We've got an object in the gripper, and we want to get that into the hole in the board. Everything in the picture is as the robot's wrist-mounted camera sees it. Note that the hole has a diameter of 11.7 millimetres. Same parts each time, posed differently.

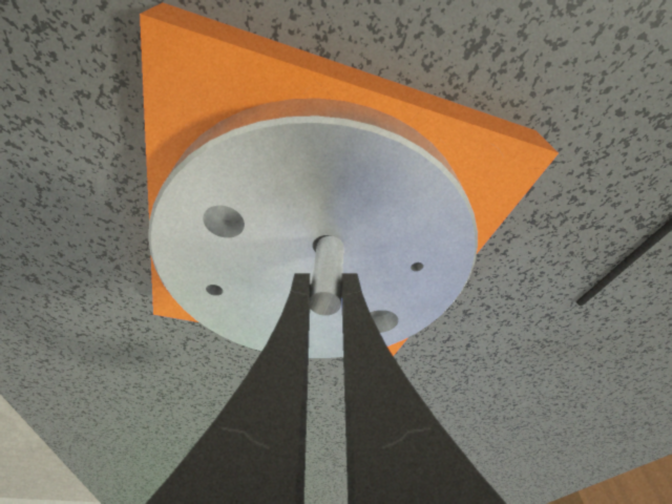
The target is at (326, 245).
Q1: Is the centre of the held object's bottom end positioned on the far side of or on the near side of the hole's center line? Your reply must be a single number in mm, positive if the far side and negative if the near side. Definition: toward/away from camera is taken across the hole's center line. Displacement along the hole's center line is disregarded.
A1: 0.1

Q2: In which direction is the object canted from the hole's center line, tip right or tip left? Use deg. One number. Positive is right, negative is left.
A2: 4

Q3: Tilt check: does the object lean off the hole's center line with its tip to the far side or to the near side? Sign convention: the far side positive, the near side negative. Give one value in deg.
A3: 6
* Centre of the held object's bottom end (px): (330, 247)
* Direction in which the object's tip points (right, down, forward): [0.07, -0.61, 0.79]

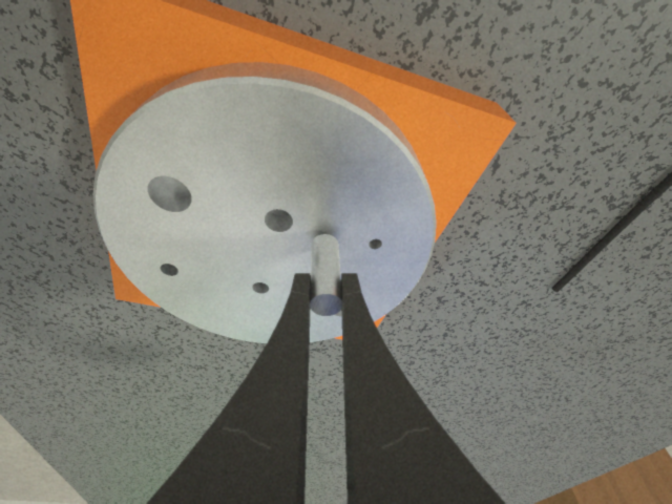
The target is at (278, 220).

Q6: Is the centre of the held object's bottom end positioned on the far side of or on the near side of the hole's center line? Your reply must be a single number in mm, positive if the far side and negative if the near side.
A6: 7.8

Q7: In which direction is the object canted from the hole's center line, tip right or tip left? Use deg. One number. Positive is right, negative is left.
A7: -1

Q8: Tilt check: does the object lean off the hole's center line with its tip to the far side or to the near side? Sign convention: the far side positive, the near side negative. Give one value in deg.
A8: 3
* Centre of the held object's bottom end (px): (324, 245)
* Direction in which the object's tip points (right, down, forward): [-0.02, -0.65, 0.76]

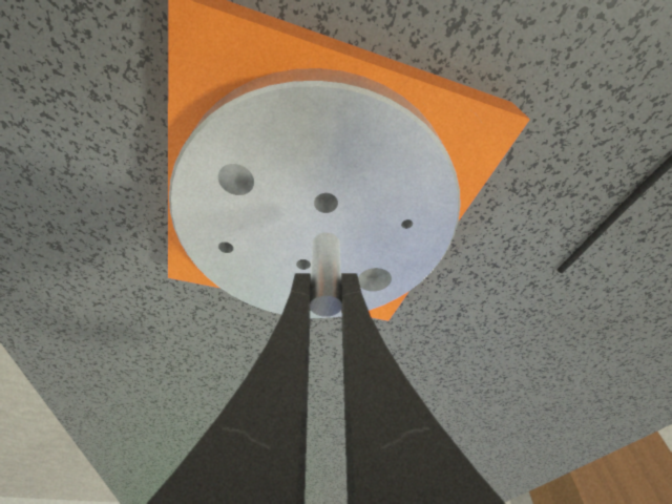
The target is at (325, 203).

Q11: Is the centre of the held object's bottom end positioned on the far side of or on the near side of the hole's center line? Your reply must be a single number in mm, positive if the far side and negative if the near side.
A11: 0.0

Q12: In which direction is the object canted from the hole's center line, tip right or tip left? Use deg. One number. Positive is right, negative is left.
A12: 0

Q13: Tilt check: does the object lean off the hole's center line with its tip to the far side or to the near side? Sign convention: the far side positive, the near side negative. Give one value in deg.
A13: 0
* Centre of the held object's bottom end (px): (325, 243)
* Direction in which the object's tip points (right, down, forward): [0.00, -0.69, 0.73]

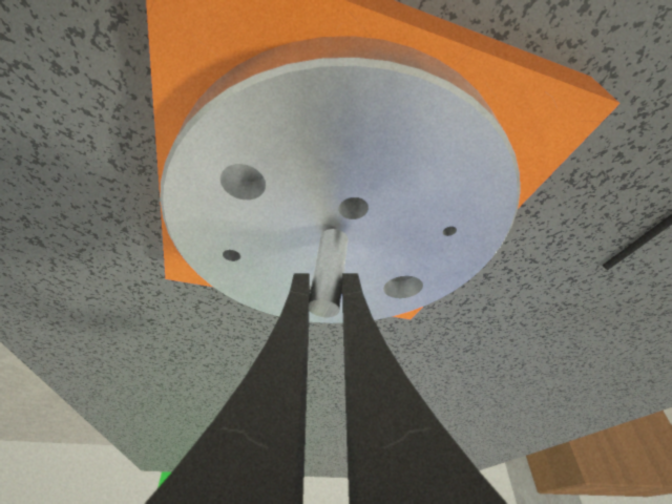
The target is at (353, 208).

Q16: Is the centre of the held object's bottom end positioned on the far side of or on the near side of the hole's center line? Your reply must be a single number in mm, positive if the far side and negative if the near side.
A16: 12.8

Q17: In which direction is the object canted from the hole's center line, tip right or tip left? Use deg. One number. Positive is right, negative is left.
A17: 7
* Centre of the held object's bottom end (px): (334, 238)
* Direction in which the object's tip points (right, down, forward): [0.13, -0.76, 0.63]

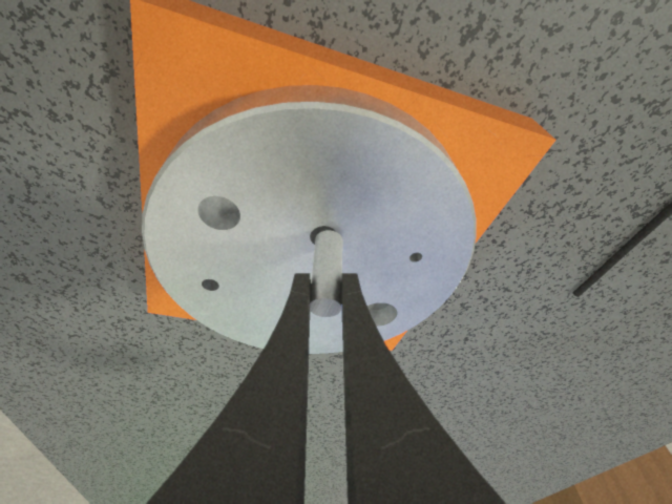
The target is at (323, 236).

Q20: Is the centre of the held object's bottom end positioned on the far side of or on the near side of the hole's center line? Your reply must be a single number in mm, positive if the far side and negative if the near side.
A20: 0.7

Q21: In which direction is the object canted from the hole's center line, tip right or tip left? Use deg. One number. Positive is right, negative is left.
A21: 4

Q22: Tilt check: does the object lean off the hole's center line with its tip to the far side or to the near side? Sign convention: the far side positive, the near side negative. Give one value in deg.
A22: -4
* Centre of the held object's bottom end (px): (328, 240)
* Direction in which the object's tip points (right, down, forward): [0.05, -0.73, 0.68]

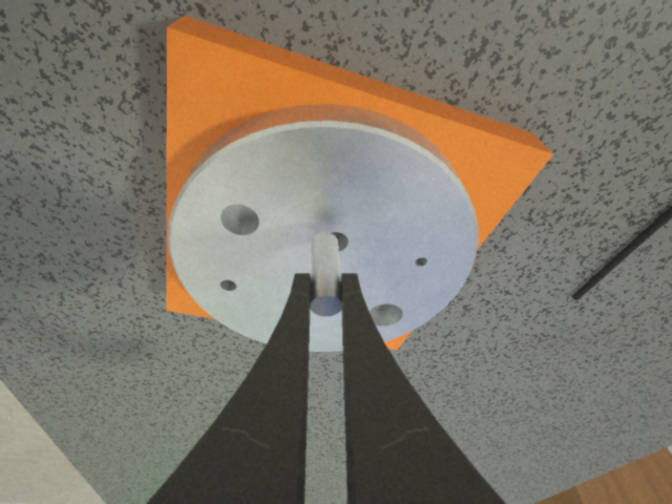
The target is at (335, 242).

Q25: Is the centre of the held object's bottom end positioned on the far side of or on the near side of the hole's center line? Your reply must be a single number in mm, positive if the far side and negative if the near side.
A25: -7.0

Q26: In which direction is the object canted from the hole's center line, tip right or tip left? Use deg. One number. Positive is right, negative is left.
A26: -1

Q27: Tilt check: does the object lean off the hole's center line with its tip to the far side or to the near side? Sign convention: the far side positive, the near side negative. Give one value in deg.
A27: 0
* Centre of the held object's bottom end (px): (324, 243)
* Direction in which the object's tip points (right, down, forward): [-0.02, -0.69, 0.73]

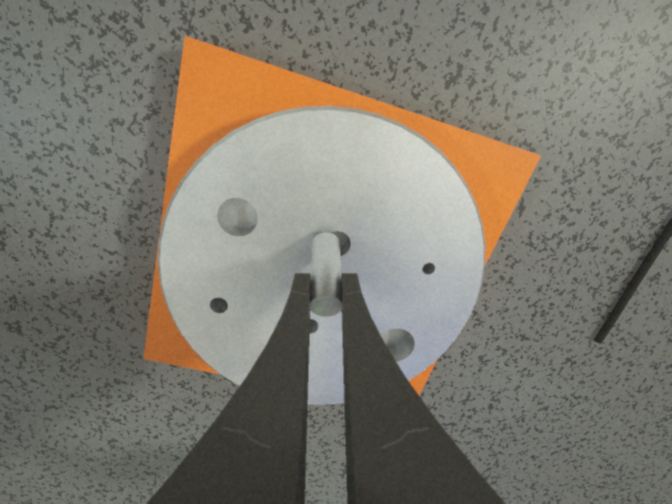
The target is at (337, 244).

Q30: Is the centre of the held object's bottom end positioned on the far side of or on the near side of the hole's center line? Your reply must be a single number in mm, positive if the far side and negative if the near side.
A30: -2.0

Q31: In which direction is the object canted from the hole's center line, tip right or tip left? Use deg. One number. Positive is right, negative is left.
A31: 5

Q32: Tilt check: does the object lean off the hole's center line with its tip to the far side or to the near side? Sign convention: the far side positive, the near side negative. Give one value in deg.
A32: -20
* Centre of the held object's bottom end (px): (325, 243)
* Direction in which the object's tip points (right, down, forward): [0.00, -0.69, 0.73]

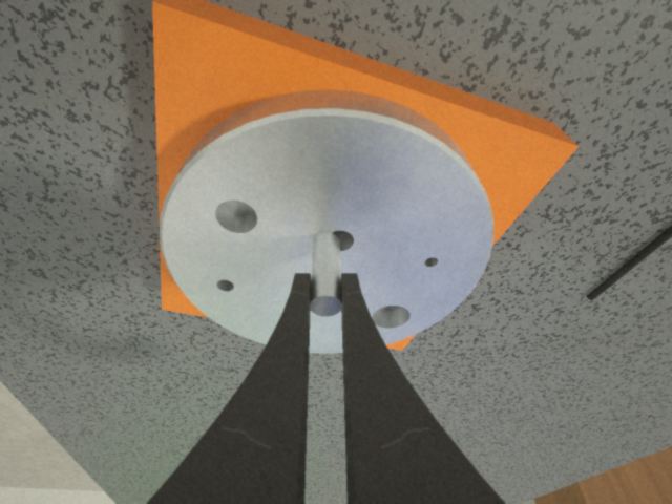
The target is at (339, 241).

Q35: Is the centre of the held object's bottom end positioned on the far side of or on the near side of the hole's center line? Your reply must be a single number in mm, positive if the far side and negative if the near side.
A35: 0.7

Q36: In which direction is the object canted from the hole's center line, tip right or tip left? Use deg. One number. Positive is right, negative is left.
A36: 0

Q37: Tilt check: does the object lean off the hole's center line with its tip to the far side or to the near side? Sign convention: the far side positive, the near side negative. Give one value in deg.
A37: 2
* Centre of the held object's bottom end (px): (325, 243)
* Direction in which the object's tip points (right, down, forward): [0.00, -0.69, 0.73]
